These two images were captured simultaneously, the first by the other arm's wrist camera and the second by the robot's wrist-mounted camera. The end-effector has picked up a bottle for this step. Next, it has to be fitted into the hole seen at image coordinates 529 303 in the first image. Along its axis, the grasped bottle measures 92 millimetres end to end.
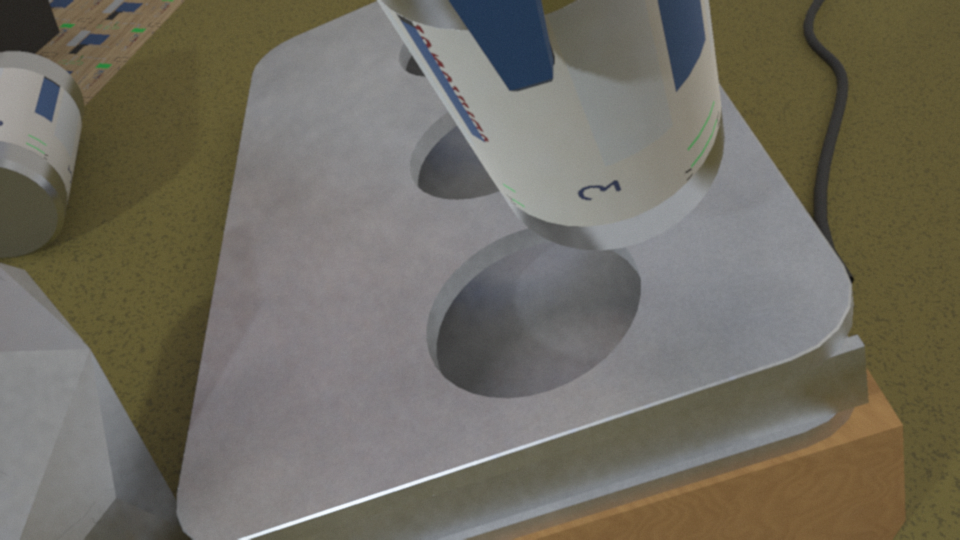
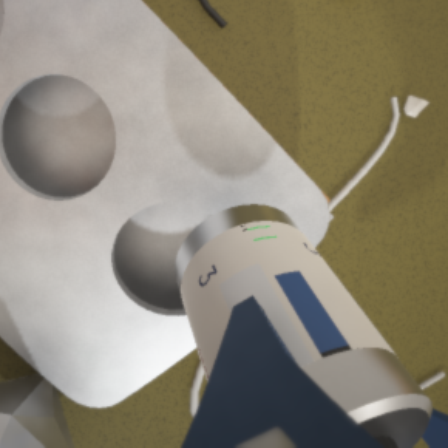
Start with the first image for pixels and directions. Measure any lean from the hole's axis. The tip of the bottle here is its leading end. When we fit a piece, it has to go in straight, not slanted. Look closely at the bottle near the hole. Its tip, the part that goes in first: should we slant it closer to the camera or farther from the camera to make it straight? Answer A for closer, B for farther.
A

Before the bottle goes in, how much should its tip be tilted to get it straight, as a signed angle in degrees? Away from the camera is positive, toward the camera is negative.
-20°

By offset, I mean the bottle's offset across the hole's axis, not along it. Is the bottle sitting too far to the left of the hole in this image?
No

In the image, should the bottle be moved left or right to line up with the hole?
Left

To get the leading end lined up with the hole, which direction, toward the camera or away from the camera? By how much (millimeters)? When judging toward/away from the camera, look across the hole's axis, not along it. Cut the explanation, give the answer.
Away, 5.8 mm

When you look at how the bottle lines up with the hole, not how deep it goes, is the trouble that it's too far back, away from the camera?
No
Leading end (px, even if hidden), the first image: (608, 152)
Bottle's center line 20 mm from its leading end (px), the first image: (586, 92)
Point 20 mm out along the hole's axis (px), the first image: (499, 244)
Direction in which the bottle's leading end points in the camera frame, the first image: [0.33, 0.39, 0.86]
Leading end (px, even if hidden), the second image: (238, 257)
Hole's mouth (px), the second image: (173, 262)
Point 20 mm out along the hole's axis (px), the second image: (171, 281)
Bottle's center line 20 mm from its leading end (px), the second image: (258, 295)
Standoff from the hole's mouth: 35.6 mm
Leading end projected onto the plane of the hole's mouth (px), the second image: (230, 225)
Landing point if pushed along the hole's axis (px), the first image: (649, 275)

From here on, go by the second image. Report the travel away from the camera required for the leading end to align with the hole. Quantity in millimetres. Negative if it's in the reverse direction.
14.7

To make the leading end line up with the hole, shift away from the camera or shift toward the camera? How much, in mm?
Away, 14.7 mm
